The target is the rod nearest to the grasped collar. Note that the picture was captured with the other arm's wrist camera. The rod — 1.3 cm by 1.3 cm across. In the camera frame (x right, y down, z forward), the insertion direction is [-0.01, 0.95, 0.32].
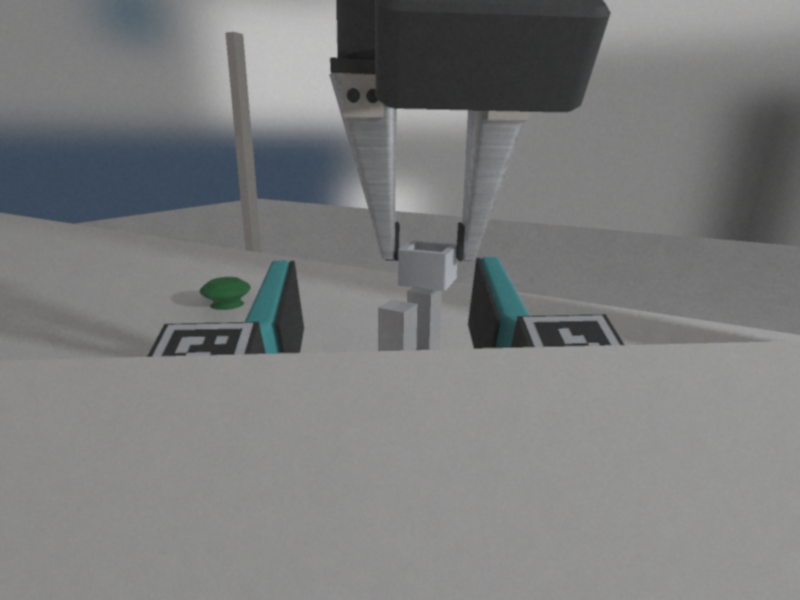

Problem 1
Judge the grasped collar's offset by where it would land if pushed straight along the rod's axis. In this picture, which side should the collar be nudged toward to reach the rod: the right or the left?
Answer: It should be nudged toward the left.
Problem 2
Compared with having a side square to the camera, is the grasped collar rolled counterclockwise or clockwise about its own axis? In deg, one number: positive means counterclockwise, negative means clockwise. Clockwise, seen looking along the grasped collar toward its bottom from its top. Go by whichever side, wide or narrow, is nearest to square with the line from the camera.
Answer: -16
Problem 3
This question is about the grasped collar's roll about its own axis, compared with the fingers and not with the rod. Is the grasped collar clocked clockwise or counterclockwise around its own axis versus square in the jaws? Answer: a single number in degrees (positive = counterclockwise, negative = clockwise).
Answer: -22
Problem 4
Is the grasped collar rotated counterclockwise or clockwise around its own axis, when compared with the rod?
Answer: counterclockwise
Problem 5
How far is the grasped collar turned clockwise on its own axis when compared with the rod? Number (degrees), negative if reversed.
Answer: -9
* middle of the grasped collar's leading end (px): (427, 281)
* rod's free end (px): (424, 289)
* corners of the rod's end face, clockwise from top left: (407, 290), (418, 284), (441, 287), (431, 294)
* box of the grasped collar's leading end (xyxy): [397, 273, 456, 291]
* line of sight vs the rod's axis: 73°
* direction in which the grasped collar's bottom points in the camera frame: [-0.01, 0.95, 0.32]
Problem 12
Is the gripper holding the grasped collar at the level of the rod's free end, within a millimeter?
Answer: no
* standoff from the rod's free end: 4 mm
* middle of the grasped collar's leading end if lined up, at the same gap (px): (424, 282)
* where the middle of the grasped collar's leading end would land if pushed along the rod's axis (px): (427, 289)
